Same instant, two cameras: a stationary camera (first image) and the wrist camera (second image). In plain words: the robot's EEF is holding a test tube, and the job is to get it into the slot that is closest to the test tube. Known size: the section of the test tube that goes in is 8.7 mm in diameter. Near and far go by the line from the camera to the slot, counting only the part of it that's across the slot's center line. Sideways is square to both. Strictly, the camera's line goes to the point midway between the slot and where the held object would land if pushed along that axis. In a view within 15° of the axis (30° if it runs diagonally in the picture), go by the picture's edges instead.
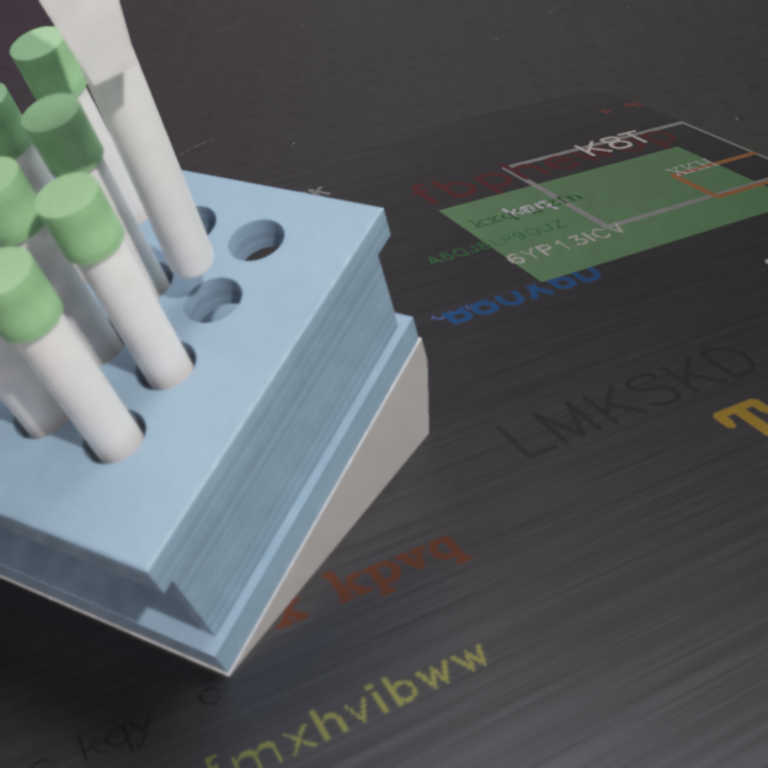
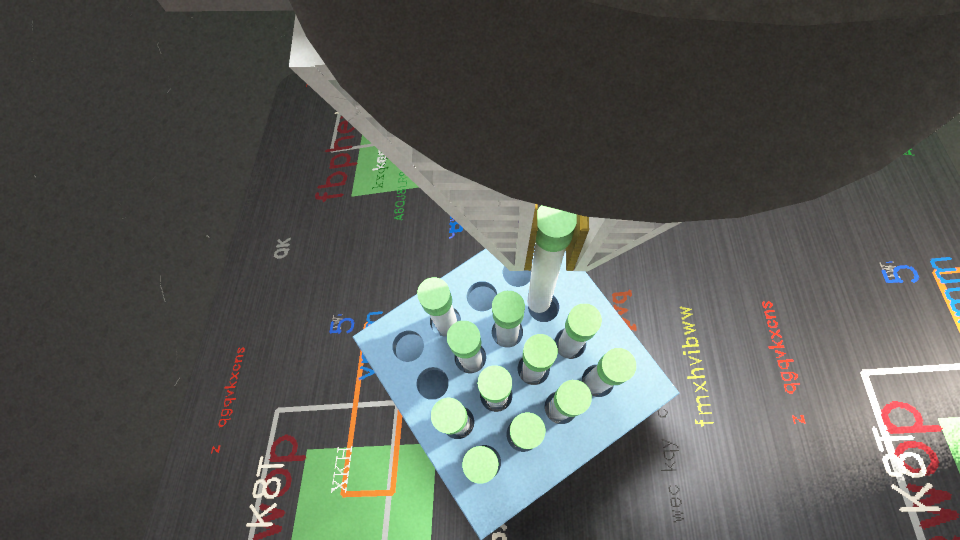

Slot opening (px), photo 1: (212, 299)
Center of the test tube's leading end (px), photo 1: (193, 263)
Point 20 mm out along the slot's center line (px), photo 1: (176, 225)
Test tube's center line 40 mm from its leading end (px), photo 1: (118, 85)
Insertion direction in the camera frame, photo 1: [0.19, 0.61, 0.77]
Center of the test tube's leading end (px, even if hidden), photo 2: (538, 302)
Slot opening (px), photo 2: (543, 306)
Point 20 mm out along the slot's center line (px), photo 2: (547, 293)
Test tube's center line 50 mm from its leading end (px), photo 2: (548, 254)
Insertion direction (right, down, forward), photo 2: [0.04, 0.29, 0.96]
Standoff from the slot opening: 8.3 mm
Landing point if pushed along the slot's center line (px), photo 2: (537, 307)
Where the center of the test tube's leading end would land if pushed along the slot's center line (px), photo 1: (207, 293)

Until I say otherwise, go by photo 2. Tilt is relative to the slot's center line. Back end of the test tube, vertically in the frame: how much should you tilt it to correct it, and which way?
3°, down

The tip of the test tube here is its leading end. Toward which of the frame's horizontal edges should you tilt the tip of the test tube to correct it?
Toward the top edge

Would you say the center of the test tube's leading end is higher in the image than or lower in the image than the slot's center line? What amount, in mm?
Lower, 0.1 mm
